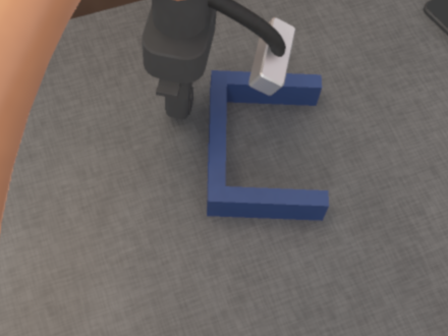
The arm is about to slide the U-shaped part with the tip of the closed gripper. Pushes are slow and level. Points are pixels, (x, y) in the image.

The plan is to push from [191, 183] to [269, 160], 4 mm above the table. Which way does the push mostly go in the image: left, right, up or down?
right

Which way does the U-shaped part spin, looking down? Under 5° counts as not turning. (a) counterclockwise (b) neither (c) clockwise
a
